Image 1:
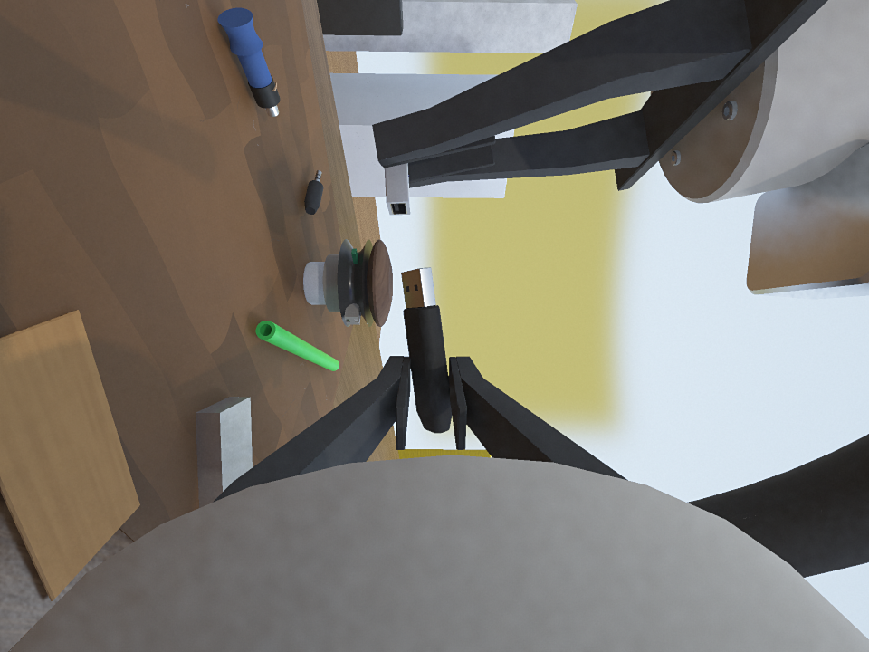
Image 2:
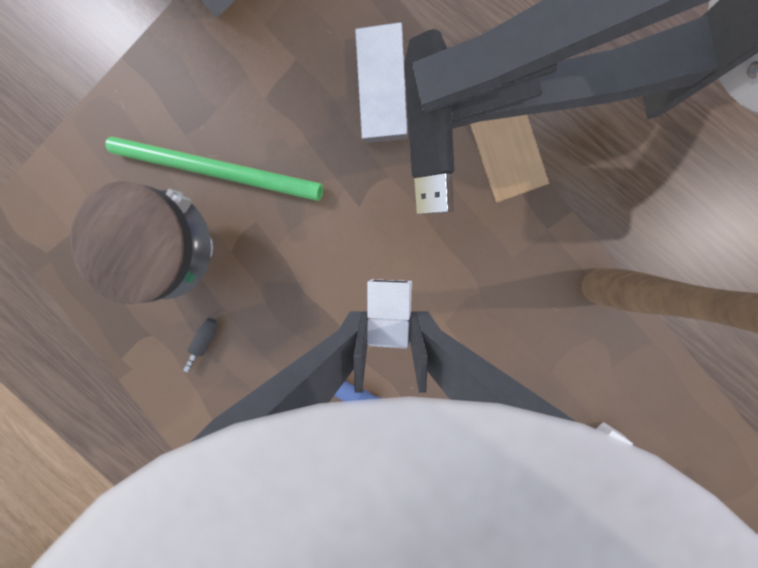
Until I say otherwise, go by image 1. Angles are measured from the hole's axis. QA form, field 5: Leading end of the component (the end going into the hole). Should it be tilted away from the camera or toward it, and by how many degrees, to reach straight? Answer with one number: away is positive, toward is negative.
5.4°
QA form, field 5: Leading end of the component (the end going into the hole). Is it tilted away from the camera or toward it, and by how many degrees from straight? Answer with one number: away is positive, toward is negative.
-5.4°
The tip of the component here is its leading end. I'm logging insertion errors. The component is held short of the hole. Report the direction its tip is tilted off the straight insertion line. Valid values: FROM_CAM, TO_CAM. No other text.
TO_CAM
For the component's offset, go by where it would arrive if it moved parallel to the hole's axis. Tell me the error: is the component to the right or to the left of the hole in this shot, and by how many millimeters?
To the right, 4.5 millimeters
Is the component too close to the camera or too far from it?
Too close
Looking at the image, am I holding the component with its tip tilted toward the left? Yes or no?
Yes
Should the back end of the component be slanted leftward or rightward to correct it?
It should be slanted leftward.
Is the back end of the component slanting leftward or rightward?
It slants rightward.
